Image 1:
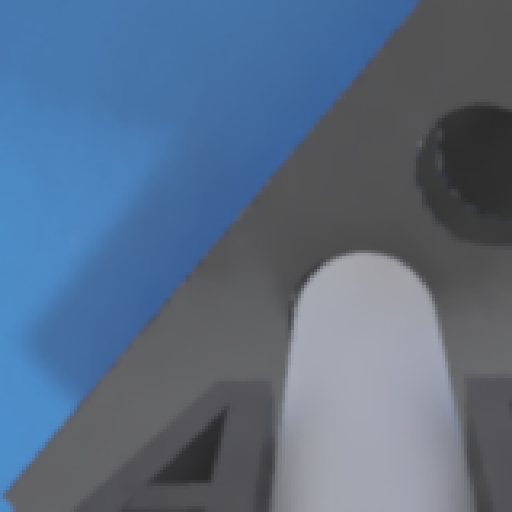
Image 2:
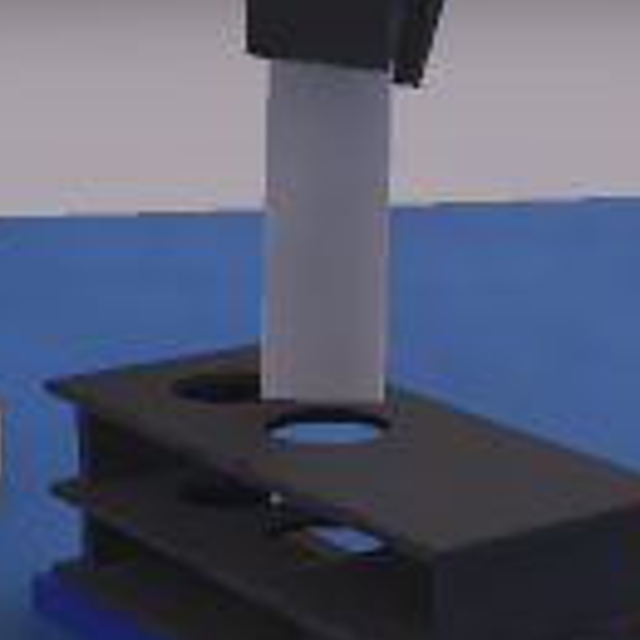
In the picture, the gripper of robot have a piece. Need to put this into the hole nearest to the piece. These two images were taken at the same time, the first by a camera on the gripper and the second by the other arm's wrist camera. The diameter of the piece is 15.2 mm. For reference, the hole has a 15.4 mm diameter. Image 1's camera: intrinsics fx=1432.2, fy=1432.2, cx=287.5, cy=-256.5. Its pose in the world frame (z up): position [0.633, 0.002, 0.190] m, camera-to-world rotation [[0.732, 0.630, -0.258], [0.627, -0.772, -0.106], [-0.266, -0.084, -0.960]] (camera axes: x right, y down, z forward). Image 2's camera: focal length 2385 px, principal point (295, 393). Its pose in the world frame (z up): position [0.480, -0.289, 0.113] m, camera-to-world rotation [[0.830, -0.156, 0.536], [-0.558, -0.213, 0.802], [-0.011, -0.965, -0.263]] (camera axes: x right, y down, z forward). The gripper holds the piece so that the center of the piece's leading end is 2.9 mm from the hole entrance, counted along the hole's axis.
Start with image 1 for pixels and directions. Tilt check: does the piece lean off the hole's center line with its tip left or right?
left
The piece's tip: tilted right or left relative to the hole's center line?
left
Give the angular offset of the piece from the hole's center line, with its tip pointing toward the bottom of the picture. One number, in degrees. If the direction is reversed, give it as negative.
1
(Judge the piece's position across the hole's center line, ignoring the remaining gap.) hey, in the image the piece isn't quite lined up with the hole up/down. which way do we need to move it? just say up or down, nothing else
down
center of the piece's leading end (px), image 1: (365, 326)
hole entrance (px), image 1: (355, 327)
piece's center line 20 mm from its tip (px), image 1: (368, 388)
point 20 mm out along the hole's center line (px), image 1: (309, 391)
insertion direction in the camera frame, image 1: [0.27, 0.08, 0.96]
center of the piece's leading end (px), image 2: (321, 398)
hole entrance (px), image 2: (327, 425)
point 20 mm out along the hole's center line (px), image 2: (325, 264)
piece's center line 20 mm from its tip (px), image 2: (326, 234)
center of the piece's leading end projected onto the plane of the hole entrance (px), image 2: (322, 421)
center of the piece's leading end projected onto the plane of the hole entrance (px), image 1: (371, 318)
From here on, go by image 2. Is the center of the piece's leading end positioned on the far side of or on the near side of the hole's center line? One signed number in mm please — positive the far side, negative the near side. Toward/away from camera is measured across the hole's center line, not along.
2
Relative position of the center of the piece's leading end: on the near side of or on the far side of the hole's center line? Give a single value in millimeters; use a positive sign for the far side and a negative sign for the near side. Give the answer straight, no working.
2
